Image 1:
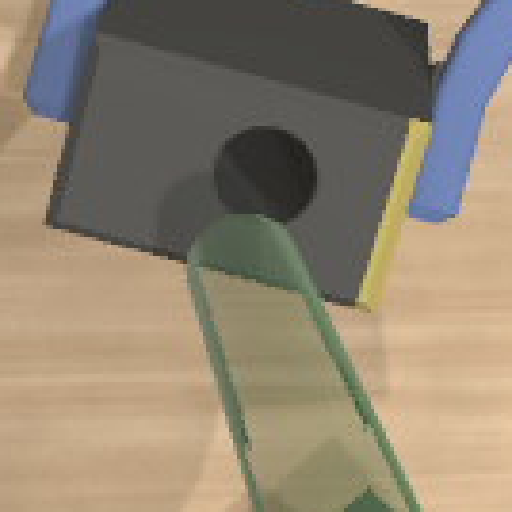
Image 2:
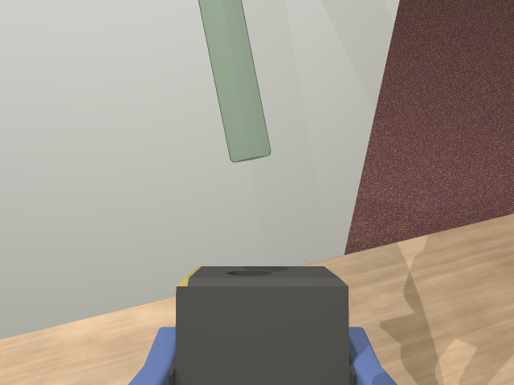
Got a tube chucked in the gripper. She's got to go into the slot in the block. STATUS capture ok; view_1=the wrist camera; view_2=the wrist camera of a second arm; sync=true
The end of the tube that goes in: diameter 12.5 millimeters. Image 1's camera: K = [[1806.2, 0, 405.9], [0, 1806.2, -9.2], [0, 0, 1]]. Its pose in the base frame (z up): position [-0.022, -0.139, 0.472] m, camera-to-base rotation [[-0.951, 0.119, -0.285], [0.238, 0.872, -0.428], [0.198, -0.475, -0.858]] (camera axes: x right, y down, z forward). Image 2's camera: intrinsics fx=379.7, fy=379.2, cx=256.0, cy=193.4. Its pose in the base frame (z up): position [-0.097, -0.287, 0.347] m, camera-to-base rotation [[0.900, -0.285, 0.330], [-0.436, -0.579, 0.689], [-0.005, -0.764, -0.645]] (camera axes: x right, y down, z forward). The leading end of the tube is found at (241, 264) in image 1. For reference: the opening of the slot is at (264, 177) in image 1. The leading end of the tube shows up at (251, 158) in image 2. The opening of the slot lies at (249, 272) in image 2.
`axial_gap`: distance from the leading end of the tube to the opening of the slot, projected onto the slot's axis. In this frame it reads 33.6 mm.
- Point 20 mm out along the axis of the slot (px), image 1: (252, 233)
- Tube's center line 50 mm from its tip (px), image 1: (316, 461)
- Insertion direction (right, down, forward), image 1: [0.00, -0.23, 0.97]
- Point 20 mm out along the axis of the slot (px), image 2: (249, 204)
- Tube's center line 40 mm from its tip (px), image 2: (224, 24)
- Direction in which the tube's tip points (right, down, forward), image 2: [0.19, 0.98, 0.04]
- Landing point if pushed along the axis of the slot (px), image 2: (251, 273)
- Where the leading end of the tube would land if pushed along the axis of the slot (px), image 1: (264, 165)

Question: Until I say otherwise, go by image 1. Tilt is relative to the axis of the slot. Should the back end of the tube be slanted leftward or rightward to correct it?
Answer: It should be slanted leftward.

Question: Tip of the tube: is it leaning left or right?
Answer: Left.

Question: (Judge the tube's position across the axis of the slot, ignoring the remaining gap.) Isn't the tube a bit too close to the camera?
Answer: Yes

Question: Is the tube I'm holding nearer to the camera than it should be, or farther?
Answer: It's nearer than it should be.

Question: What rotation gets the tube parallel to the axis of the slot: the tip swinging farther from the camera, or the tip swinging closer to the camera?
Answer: Closer

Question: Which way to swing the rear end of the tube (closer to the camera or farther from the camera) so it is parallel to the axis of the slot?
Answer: Farther

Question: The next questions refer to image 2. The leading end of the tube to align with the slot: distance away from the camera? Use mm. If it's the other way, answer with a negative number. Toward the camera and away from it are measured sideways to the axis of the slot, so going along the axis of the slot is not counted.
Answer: +2

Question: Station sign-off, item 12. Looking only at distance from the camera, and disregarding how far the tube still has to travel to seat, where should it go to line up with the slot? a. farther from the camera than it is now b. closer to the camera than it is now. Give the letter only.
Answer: a
